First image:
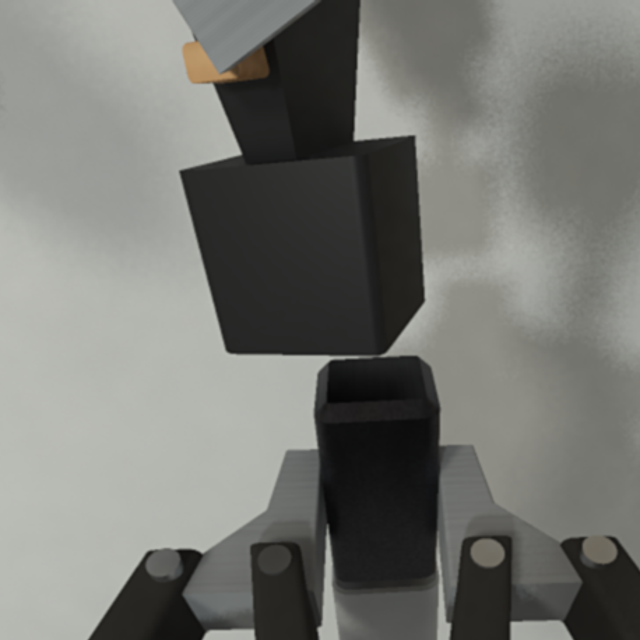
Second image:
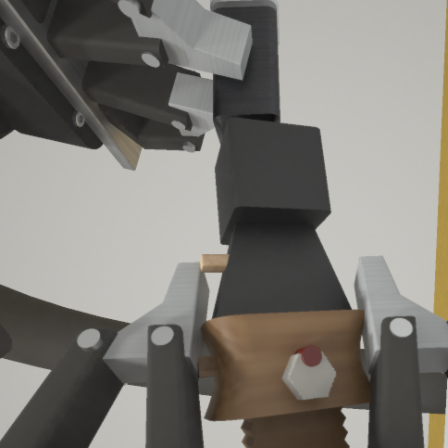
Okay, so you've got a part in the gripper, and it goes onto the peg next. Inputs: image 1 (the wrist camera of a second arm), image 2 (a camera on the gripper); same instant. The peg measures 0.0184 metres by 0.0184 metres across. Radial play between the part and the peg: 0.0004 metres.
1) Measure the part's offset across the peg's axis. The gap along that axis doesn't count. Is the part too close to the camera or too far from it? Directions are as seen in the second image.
Too close

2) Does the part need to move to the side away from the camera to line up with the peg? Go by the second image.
Yes

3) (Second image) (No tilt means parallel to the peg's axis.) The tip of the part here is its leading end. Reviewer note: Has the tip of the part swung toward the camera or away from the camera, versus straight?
The tip has swung 4° away from the camera.

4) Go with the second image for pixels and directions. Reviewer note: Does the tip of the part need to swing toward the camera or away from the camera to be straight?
The tip needs to swing 4° toward the camera.

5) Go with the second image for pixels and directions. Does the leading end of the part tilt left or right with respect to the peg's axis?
left

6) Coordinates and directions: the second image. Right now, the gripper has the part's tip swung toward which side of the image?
Left

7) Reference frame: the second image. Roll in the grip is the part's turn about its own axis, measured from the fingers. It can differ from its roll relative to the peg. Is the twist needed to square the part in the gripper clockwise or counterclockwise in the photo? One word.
counterclockwise

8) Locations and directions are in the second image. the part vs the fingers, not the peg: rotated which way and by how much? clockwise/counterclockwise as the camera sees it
clockwise, 19°

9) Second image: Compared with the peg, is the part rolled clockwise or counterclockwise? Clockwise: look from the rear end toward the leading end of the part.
clockwise

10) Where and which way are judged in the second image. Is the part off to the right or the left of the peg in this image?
The right

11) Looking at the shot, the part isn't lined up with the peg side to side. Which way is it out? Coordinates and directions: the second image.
Right
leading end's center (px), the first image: x=331, y=325
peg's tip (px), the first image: x=375, y=377
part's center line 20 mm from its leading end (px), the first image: x=308, y=175
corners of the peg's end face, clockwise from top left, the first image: x=328, y=359, x=418, y=354, x=427, y=398, x=325, y=403
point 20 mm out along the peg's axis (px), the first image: x=368, y=237
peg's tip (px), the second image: x=249, y=140
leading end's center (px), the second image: x=264, y=150
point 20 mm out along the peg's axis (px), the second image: x=250, y=207
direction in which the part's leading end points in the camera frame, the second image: [-0.10, -0.98, 0.20]
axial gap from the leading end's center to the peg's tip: 6.6 mm
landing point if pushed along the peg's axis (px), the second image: x=263, y=127
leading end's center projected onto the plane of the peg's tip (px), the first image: x=335, y=366

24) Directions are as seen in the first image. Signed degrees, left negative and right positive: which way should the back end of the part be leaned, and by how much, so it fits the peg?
+3°

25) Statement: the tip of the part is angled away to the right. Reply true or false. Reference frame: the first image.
true
